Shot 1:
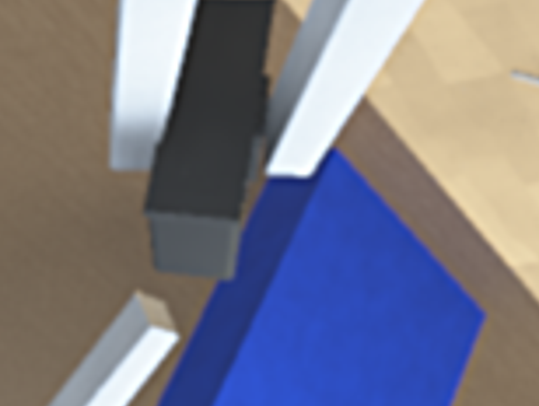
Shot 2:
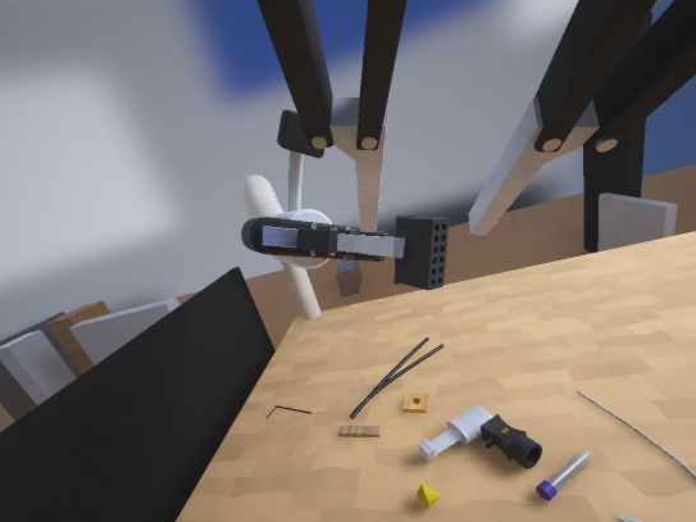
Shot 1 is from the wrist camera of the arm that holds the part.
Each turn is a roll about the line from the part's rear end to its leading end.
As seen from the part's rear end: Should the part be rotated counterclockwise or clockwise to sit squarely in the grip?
counterclockwise
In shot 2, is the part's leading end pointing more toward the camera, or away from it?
toward
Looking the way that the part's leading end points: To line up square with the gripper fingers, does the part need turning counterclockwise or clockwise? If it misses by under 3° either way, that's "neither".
counterclockwise
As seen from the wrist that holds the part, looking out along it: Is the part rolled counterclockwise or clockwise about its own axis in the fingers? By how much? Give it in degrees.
clockwise, 9°
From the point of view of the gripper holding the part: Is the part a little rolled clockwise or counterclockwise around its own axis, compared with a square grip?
clockwise
